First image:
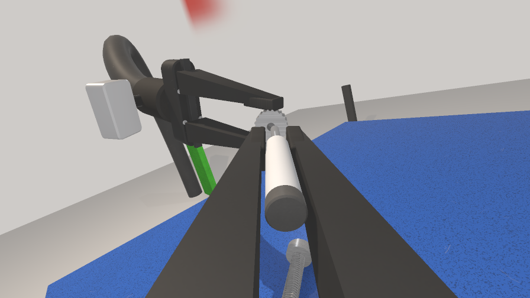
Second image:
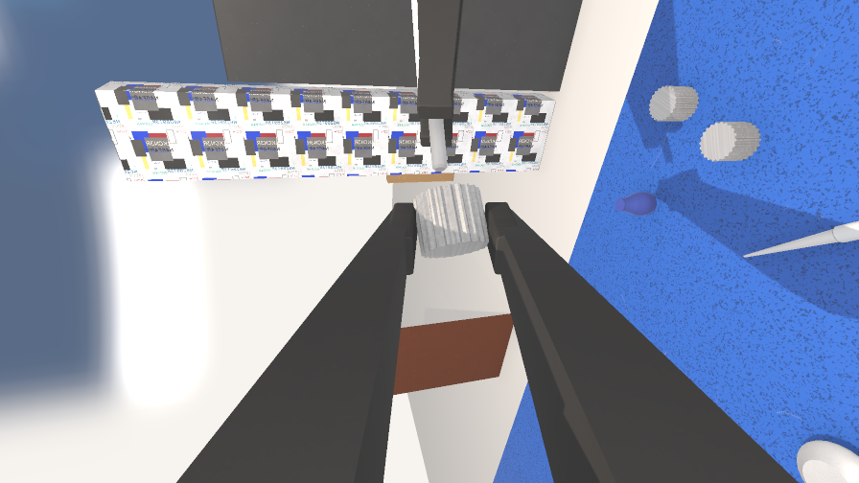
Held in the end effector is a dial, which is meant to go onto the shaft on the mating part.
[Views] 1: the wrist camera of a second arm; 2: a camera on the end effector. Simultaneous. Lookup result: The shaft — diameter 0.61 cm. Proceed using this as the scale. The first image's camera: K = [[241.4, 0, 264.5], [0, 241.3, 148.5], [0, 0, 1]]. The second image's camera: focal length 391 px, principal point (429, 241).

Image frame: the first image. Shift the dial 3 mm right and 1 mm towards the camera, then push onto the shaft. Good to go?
Not yet. Swing the dial's rear end 3 degrees left and 5 degrees towards the camera, pivoting on its leading end. Then make that move, and push it straight on.
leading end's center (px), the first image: (271, 126)
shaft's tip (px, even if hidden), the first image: (274, 129)
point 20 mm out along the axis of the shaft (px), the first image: (273, 122)
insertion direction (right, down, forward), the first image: [0.00, 0.33, -0.94]
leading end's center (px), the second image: (446, 196)
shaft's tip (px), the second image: (440, 169)
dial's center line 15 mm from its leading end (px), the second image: (452, 234)
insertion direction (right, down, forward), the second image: [-0.07, -0.96, 0.27]
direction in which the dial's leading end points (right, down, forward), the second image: [-0.16, -0.96, 0.22]
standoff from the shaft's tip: 13 mm
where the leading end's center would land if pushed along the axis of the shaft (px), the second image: (443, 166)
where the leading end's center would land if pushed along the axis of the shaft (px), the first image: (271, 131)
